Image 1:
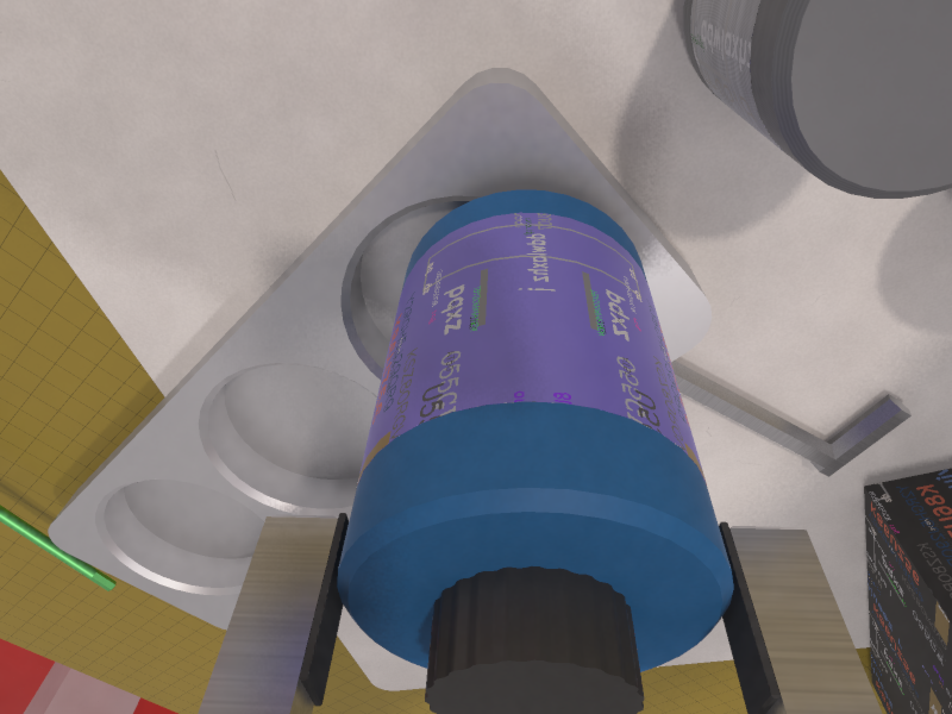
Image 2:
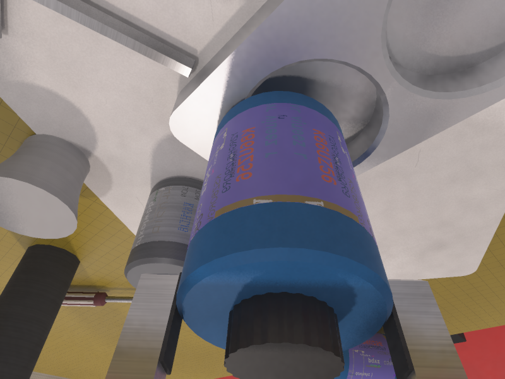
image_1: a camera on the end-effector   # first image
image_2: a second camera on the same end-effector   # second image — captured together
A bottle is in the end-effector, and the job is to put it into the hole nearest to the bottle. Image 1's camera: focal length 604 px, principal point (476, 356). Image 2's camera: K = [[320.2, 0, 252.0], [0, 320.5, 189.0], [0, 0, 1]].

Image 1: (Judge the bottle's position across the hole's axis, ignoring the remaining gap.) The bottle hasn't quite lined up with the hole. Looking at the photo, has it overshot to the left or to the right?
It has overshot to the right.

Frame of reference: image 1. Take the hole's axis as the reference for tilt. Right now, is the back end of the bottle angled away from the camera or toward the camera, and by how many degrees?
Away from the camera, 6.5 degrees

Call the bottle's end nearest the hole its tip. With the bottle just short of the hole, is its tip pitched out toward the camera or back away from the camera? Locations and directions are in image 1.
Out toward the camera

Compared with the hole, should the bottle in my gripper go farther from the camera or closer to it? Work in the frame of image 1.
It should go farther from the camera.
